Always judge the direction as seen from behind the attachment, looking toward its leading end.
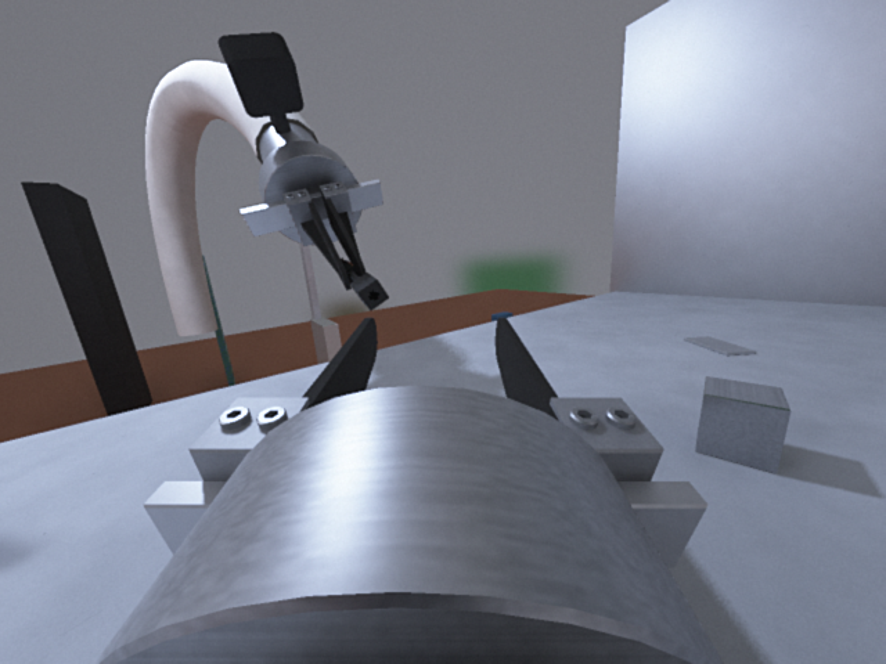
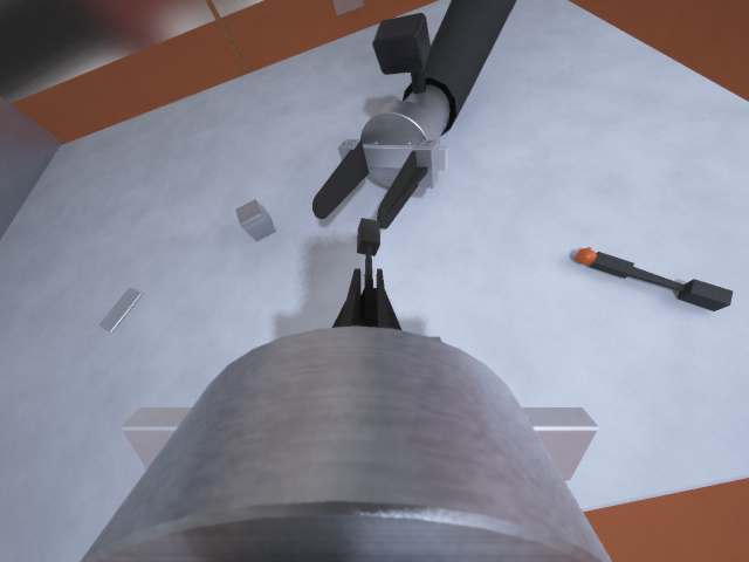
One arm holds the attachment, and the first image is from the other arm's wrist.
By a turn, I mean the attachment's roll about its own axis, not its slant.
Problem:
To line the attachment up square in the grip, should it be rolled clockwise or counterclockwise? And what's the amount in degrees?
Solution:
counterclockwise, 16°
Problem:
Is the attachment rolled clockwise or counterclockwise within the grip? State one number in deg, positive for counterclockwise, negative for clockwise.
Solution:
-16
